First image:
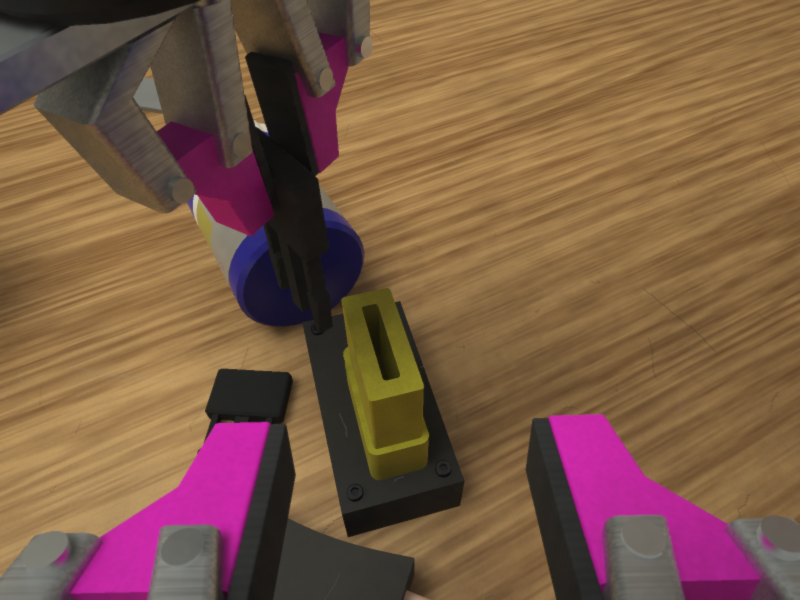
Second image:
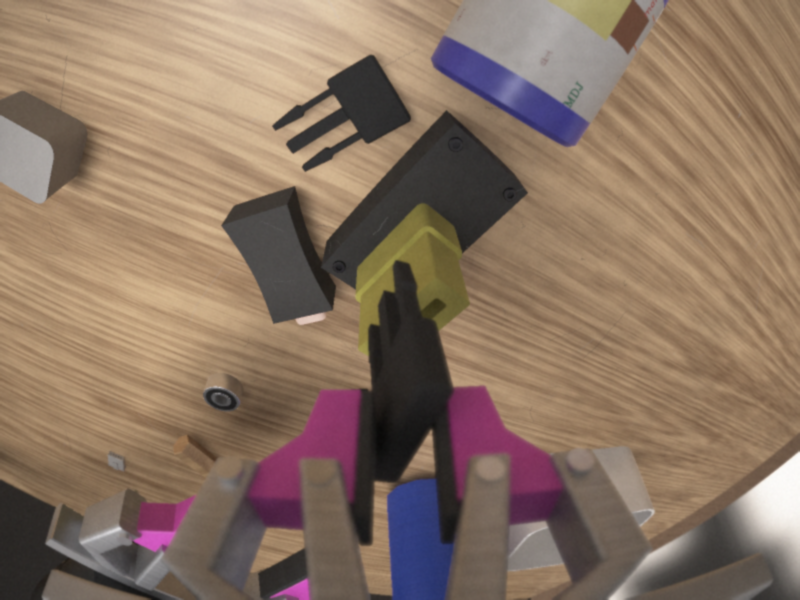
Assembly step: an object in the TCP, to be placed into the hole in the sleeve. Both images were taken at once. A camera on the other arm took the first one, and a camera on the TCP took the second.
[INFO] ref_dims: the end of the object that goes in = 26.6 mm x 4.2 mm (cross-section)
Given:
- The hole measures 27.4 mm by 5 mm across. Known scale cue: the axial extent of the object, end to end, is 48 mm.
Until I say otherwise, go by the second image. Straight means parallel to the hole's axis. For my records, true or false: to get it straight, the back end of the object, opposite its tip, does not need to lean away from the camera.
False
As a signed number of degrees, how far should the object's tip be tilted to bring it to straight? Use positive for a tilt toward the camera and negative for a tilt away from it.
+3°
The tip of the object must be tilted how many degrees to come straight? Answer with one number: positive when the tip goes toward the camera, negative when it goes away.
+3°
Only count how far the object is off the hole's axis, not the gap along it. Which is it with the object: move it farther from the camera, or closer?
Move it farther from the camera, 20 mm.
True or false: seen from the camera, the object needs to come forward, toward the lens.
False
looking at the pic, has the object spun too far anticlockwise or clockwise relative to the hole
anticlockwise
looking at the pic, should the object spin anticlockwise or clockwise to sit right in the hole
clockwise
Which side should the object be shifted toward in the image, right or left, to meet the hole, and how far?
Right, 7 mm
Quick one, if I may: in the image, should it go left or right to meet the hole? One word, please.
right
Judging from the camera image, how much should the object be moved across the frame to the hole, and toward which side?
7 mm toward the right
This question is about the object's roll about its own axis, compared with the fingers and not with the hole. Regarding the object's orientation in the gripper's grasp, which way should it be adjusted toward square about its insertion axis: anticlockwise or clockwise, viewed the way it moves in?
Anticlockwise
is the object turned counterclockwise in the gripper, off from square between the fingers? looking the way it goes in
no
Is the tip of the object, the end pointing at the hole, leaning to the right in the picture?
No
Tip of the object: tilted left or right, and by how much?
Left by 3°
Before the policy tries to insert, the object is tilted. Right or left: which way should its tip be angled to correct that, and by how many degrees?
Right, 3 degrees
